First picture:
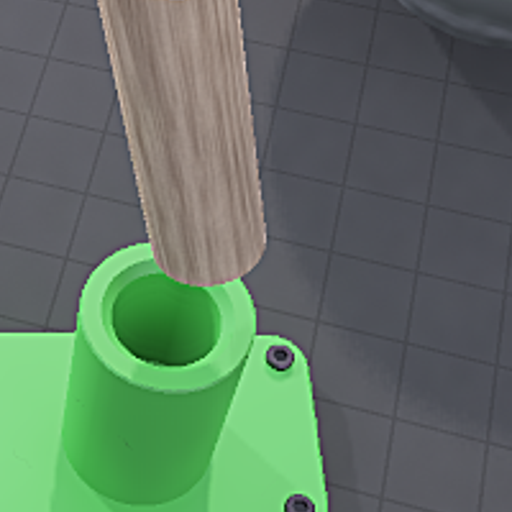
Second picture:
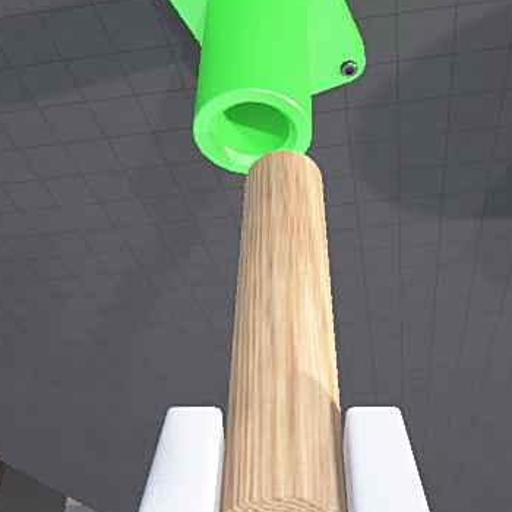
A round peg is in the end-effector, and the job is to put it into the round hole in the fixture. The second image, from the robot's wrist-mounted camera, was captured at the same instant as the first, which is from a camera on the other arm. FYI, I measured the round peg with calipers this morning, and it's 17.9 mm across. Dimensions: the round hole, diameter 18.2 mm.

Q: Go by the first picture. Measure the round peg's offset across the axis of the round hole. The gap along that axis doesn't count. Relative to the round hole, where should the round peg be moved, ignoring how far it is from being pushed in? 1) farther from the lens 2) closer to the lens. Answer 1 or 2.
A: 2

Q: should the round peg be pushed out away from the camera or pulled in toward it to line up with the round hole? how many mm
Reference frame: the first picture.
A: pulled in toward the camera, 7.2 mm

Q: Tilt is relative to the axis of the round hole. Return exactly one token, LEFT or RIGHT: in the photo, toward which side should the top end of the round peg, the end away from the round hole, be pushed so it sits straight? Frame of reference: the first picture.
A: RIGHT

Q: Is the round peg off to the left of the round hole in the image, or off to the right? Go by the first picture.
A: It's off to the right.

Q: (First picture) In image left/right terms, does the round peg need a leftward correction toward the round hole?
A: Yes

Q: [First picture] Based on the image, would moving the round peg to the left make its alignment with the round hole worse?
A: No

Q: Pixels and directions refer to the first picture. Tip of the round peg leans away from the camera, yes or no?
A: No

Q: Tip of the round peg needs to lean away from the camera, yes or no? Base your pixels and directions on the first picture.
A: Yes
